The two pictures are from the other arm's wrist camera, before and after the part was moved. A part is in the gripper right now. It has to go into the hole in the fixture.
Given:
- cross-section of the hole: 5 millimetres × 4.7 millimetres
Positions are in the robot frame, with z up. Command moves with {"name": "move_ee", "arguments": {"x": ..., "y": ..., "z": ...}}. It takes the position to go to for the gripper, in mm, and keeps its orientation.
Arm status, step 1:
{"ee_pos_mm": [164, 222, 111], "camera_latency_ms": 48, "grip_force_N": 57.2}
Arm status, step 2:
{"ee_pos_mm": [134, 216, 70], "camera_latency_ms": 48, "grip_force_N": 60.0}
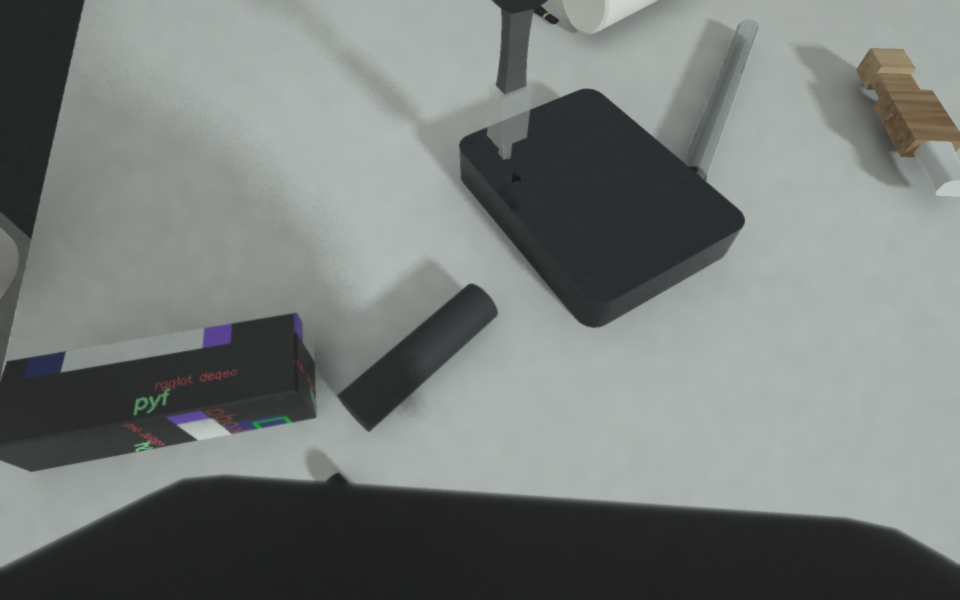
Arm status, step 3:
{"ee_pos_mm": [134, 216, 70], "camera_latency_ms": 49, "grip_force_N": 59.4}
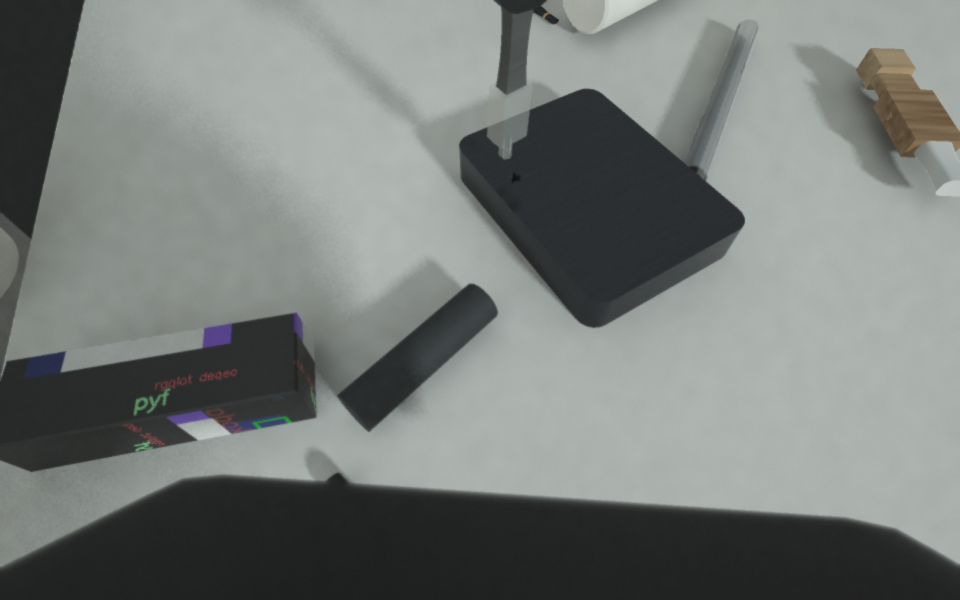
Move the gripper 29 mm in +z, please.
{"name": "move_ee", "arguments": {"x": 134, "y": 216, "z": 99}}
